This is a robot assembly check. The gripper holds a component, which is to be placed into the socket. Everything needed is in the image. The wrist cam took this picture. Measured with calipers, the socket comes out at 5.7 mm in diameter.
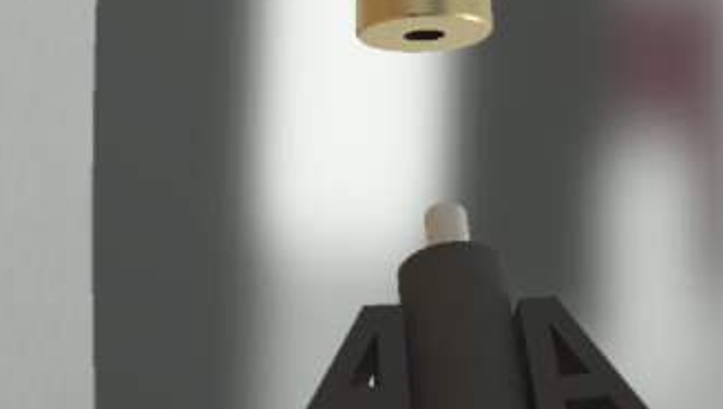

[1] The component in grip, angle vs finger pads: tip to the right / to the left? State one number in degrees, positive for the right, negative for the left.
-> 0
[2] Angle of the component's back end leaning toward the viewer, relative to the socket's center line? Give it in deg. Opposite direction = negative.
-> 31
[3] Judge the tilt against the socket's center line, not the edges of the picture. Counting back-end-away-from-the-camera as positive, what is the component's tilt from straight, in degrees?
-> -31 degrees
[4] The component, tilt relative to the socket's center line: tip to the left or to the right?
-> Left
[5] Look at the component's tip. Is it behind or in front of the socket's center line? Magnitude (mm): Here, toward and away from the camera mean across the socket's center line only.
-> Behind, 2.3 mm
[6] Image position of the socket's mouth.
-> [424, 35]
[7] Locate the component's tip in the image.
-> [444, 214]
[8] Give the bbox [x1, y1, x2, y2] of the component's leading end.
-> [424, 201, 465, 226]
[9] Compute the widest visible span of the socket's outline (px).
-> 42 px
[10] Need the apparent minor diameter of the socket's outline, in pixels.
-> 12 px
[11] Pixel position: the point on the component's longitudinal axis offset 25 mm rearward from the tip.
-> [463, 382]
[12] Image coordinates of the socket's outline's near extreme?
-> [423, 29]
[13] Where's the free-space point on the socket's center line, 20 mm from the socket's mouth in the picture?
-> [430, 183]
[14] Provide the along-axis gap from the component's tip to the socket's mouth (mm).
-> 23.8 mm
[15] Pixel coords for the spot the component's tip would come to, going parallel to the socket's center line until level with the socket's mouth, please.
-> [436, 39]
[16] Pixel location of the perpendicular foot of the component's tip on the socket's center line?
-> [431, 213]
